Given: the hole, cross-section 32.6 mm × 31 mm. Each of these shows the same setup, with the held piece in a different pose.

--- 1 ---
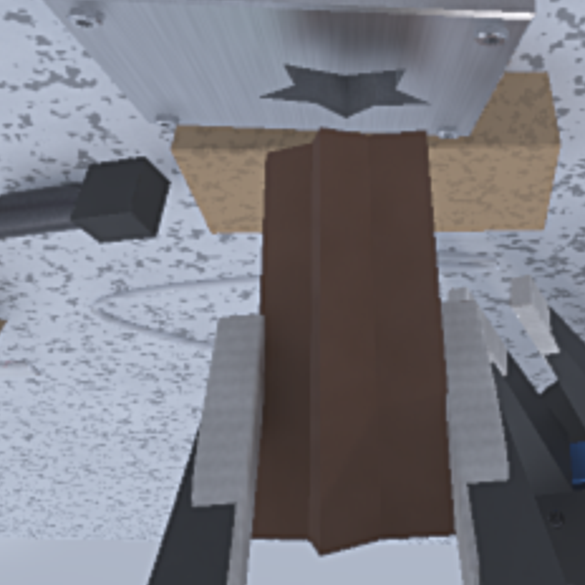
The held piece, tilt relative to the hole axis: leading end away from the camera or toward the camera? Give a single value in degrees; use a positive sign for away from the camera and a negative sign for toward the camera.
0

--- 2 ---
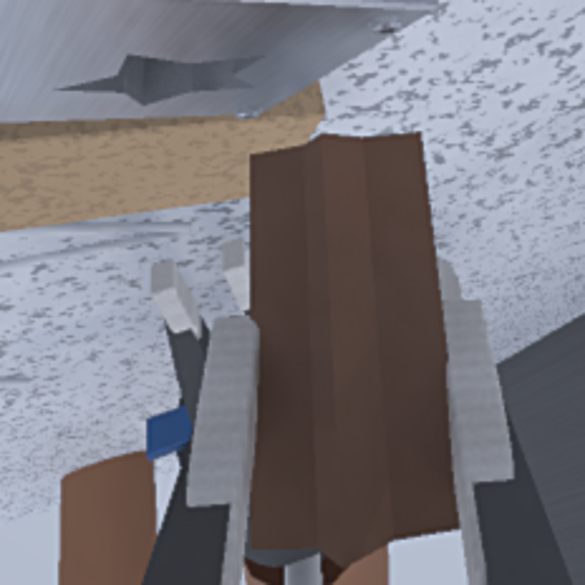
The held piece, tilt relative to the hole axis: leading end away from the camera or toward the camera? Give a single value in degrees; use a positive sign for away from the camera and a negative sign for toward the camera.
1

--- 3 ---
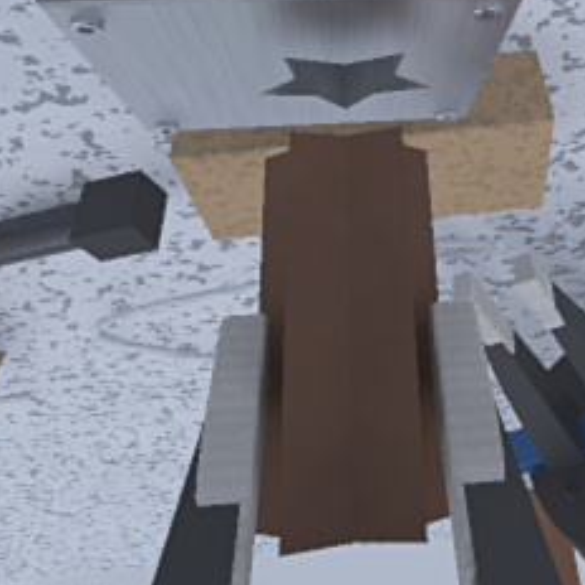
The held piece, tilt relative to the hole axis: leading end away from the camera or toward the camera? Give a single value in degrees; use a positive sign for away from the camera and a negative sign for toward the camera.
0

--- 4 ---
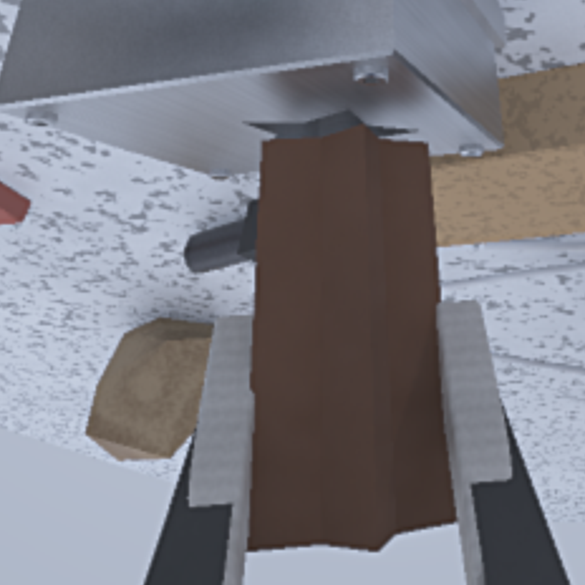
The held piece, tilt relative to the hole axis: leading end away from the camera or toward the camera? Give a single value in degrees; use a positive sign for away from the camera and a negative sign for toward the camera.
2

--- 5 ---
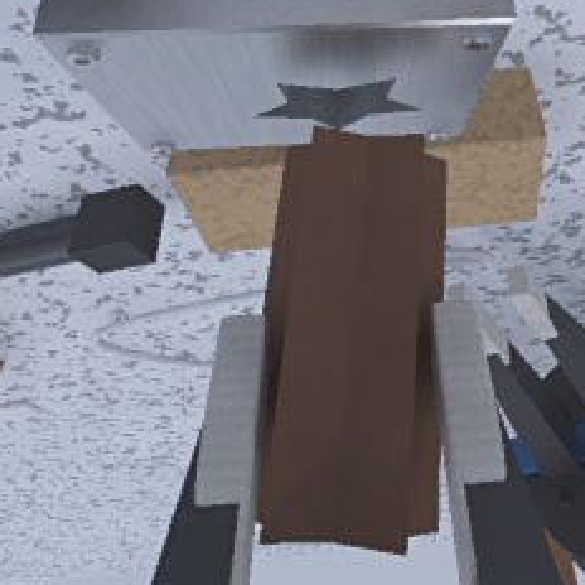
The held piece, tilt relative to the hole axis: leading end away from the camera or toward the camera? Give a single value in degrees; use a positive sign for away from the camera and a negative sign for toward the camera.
0

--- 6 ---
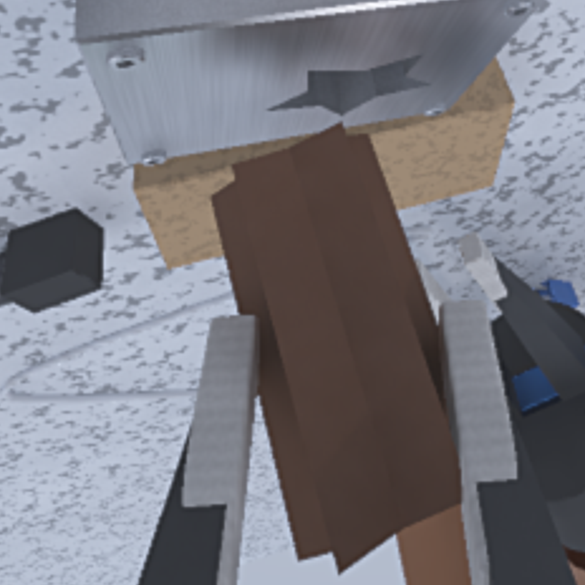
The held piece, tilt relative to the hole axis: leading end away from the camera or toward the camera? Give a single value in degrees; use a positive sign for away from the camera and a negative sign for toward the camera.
-1

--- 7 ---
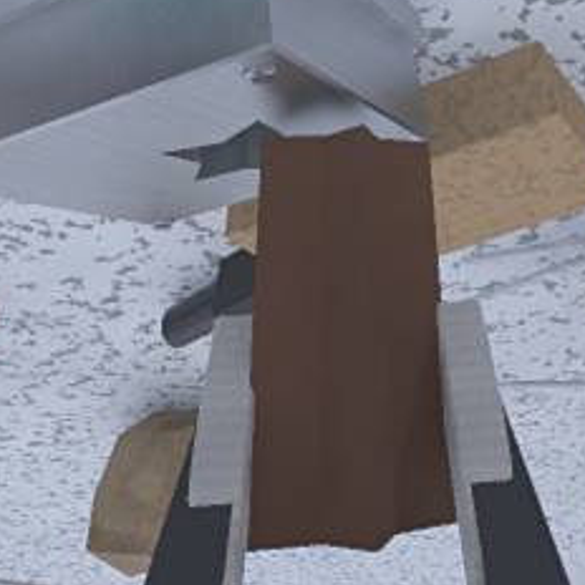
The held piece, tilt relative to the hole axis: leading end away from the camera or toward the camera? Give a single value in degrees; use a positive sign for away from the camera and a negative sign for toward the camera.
-3

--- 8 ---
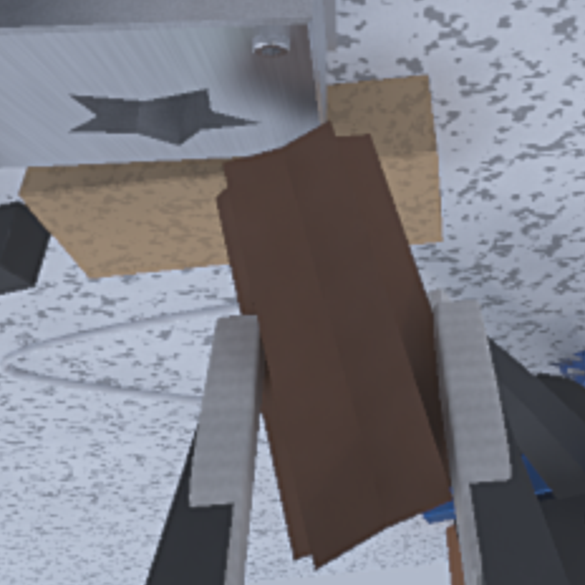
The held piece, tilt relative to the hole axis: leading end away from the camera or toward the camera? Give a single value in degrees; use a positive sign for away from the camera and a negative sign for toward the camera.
4
